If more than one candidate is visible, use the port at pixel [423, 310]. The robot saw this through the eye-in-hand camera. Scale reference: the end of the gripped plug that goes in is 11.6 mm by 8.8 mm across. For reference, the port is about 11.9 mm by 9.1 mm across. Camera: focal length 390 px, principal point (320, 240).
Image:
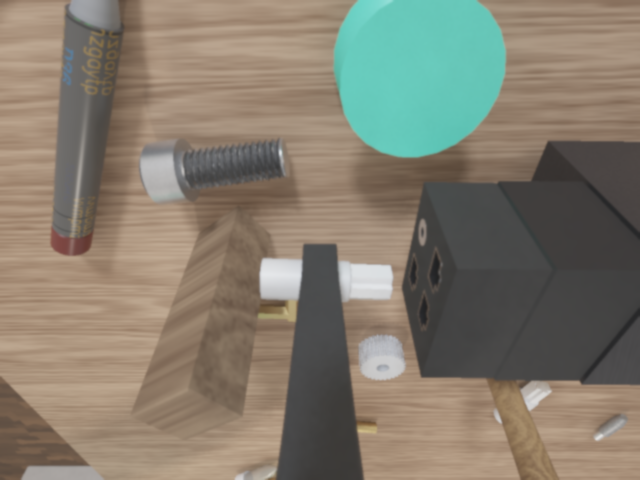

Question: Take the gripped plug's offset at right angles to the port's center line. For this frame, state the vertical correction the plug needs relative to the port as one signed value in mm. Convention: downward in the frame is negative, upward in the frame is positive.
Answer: -10 mm
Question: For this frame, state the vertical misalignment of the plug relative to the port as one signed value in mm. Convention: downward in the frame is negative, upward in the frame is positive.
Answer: +10 mm
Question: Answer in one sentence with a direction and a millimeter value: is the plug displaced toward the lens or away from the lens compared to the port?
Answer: It is displaced 9 mm away from the lens.
